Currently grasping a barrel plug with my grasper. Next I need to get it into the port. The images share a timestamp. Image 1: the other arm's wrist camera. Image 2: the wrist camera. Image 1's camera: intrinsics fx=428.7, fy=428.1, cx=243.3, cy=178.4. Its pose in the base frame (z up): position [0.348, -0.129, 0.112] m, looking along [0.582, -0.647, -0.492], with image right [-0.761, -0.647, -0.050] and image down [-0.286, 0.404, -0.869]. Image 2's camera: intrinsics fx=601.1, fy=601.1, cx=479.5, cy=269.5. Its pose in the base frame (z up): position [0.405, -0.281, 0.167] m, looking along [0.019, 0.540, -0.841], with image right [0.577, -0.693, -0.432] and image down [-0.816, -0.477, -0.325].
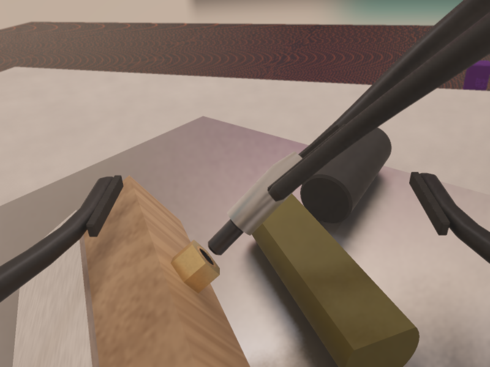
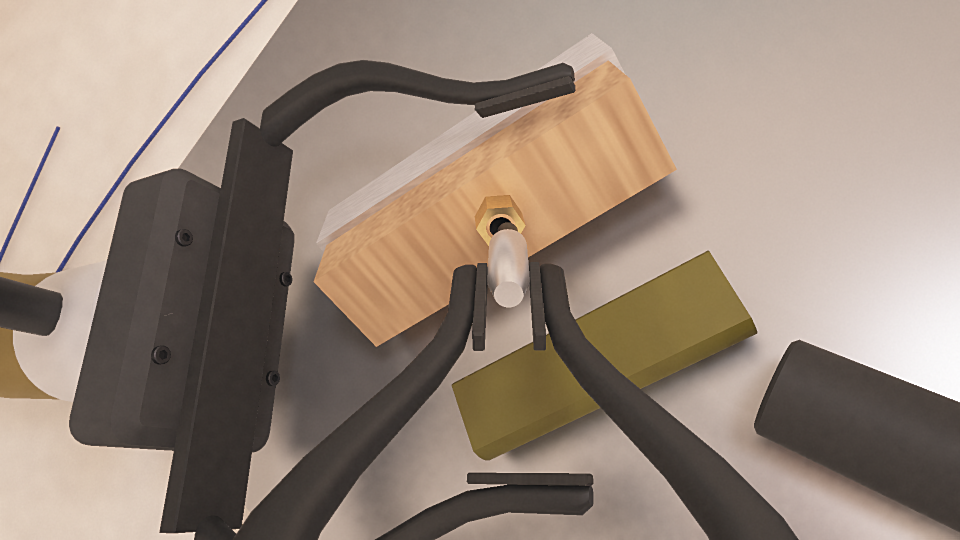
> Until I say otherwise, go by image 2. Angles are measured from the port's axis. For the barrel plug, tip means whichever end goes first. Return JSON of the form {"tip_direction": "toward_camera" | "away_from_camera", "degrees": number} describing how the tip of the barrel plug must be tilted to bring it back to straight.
{"tip_direction": "toward_camera", "degrees": 6.3}
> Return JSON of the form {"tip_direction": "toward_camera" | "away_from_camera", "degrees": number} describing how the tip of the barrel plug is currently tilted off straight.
{"tip_direction": "away_from_camera", "degrees": 6.3}
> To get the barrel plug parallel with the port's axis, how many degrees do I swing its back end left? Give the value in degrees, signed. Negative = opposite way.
-4.1
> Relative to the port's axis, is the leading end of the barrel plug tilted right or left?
Right
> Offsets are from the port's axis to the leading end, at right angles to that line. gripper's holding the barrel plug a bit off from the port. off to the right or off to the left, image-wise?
to the right
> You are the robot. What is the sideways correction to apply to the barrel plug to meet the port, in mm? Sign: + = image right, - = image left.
-1.6 mm
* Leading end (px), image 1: (212, 250)
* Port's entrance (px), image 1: (206, 256)
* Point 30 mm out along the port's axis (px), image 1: (285, 188)
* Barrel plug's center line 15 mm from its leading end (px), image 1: (248, 213)
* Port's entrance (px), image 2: (500, 227)
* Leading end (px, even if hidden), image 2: (507, 230)
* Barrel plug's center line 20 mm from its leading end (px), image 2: (508, 261)
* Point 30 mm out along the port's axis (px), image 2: (512, 286)
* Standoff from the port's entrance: 2.3 mm
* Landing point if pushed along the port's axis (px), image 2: (506, 227)
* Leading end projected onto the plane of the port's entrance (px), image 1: (206, 255)
